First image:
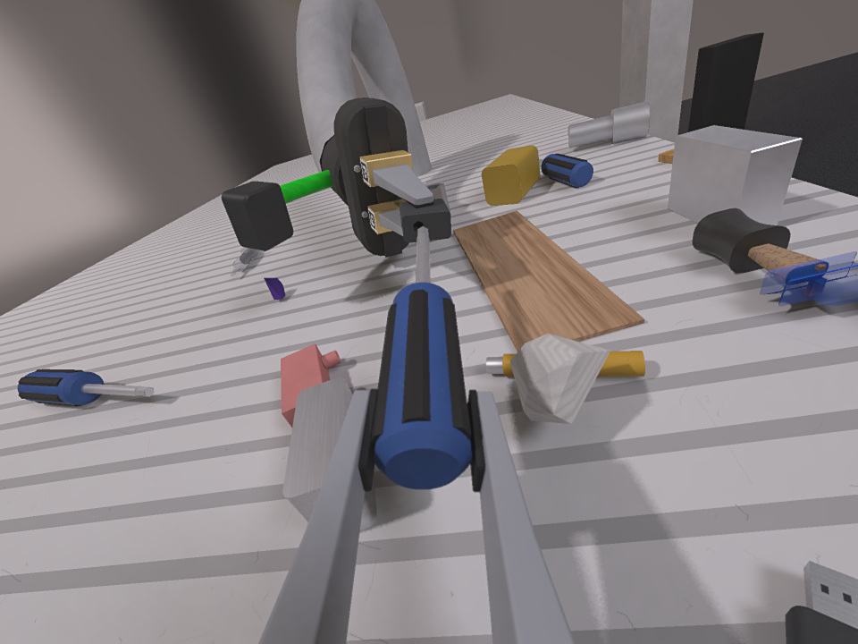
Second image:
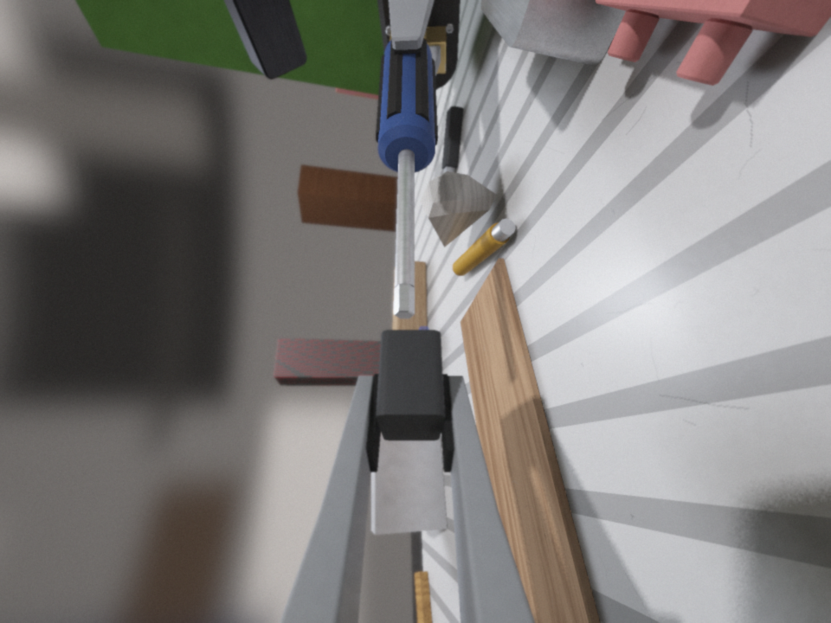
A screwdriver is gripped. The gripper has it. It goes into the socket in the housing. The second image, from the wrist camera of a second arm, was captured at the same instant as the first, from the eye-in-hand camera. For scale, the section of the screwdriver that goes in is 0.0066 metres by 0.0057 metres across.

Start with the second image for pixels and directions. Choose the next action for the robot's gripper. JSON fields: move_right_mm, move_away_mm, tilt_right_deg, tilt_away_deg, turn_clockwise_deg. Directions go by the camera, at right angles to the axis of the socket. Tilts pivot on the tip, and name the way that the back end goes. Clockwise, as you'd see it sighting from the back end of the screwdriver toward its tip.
{"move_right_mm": 1.2, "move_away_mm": -1.3, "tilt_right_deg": 0, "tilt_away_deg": 7, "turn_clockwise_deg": -3}
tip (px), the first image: (423, 231)
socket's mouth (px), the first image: (418, 226)
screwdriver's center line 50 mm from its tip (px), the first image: (423, 276)
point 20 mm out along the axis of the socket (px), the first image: (422, 240)
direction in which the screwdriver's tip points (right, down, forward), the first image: [-0.01, -0.60, 0.80]
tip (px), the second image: (404, 315)
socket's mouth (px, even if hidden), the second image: (407, 344)
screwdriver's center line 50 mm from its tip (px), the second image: (406, 197)
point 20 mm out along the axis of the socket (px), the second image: (408, 290)
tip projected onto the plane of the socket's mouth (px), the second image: (403, 346)
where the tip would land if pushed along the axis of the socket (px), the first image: (420, 224)
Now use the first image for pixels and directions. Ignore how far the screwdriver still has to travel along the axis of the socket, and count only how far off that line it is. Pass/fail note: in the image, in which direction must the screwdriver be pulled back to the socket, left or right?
Left
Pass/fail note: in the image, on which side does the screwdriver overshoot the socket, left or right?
Right
